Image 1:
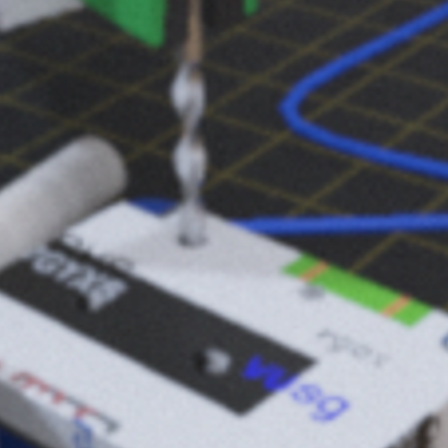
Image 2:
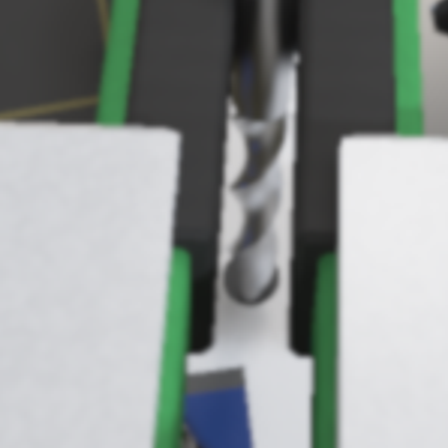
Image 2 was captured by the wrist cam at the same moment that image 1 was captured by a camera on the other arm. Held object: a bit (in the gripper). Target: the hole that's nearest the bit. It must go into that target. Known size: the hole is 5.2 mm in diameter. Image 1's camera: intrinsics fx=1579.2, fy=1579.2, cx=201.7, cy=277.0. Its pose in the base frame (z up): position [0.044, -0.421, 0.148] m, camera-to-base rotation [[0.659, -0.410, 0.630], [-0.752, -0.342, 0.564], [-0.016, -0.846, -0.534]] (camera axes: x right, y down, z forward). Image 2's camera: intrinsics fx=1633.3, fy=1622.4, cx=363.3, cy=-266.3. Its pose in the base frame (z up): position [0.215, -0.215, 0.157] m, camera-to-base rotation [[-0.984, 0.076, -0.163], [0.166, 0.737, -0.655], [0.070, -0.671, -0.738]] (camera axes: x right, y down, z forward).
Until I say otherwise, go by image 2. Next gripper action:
It's lined up and straight, so guide it straight in.

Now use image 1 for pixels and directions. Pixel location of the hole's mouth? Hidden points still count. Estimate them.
[191, 239]

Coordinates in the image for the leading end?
[192, 238]

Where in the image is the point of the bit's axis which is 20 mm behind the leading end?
[188, 126]

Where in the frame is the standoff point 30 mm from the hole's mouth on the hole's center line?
[187, 67]

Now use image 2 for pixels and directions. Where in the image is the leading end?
[250, 276]

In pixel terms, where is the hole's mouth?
[251, 277]

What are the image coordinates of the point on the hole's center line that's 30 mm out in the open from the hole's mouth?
[258, 108]

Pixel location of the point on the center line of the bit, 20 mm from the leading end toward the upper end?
[256, 169]

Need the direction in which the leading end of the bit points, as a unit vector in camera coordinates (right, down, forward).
[-0.08, 0.67, 0.74]

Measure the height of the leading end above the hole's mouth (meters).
0.0002 m

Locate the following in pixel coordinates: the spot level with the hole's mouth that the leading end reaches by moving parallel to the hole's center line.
[250, 277]

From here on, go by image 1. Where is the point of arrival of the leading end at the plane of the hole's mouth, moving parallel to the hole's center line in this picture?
[192, 239]
